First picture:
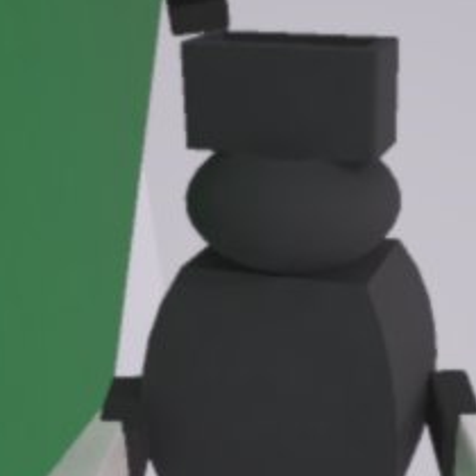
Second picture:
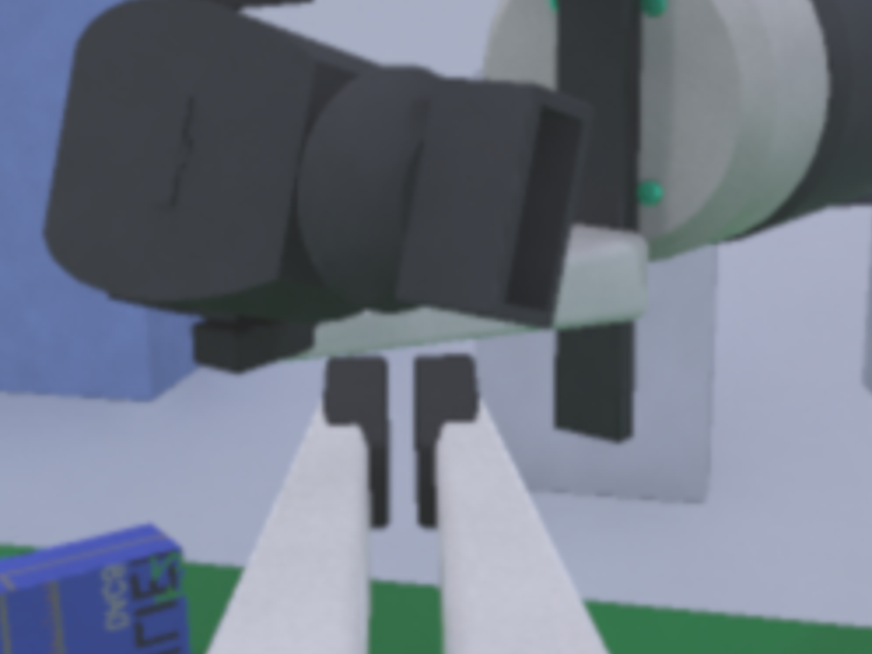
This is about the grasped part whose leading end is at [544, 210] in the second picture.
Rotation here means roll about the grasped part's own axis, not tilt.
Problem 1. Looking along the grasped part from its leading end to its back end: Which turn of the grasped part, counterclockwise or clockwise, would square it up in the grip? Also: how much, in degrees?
counterclockwise, 18°
